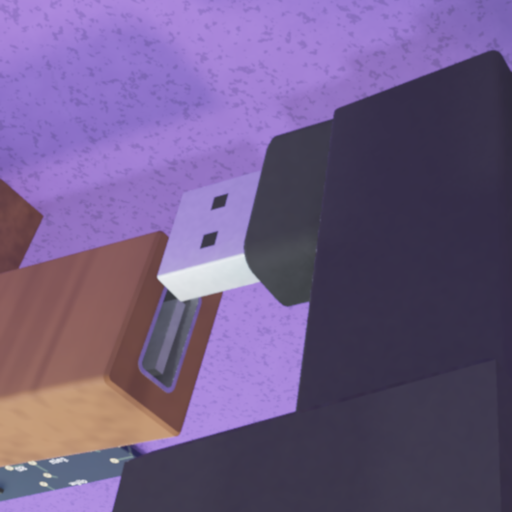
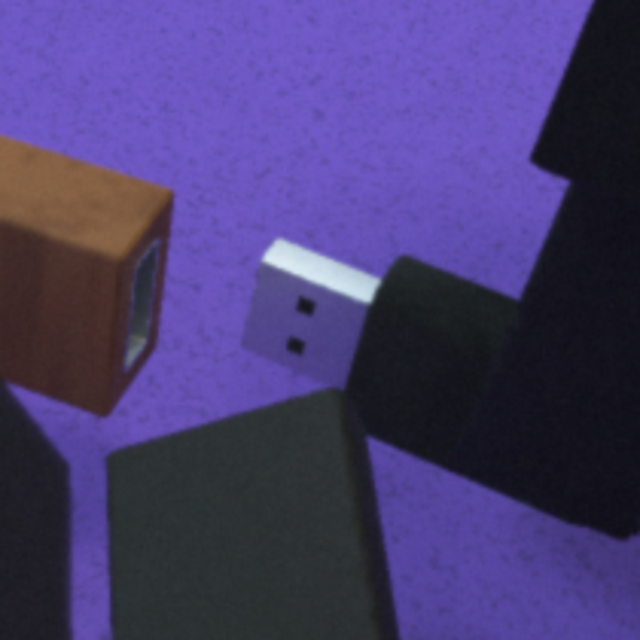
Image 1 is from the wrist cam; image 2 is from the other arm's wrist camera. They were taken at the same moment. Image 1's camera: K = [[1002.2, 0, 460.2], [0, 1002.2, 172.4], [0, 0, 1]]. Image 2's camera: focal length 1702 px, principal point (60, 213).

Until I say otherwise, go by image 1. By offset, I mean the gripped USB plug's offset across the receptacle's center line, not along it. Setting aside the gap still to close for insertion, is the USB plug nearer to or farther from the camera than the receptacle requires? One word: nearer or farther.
nearer
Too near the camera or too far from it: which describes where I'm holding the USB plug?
Too near the camera.
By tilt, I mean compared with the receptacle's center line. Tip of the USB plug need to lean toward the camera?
No
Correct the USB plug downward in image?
Yes
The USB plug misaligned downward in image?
No
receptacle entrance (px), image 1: (171, 330)
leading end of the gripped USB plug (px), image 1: (181, 246)
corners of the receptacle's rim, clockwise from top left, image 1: (172, 272), (199, 297), (169, 390), (140, 366)
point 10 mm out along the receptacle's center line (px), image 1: (241, 314)
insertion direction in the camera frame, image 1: [-0.90, 0.23, 0.37]
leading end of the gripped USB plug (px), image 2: (257, 292)
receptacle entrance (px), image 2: (141, 305)
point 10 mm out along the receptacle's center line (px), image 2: (235, 338)
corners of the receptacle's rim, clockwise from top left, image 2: (157, 240), (146, 340), (125, 369), (136, 269)
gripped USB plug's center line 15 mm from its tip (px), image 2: (394, 350)
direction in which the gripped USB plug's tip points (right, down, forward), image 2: [-0.88, -0.37, 0.32]
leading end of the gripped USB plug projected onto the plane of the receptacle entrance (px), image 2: (179, 266)
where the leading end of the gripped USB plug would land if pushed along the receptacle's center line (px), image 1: (118, 262)
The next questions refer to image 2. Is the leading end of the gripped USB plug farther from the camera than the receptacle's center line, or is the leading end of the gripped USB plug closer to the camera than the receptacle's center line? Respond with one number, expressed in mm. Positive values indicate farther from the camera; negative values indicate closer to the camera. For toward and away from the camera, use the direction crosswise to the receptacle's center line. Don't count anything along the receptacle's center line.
9.5
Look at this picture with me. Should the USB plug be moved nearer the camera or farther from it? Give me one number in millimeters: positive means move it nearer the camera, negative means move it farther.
+9.5 mm
